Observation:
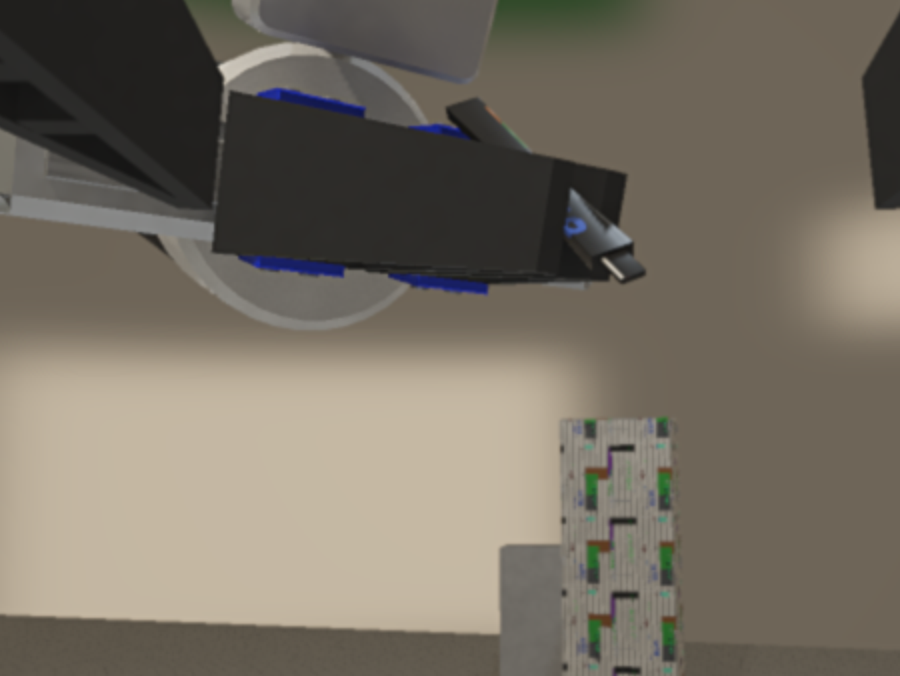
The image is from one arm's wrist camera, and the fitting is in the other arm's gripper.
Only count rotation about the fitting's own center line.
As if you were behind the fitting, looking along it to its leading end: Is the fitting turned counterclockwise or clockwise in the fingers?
clockwise
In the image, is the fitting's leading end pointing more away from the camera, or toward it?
toward
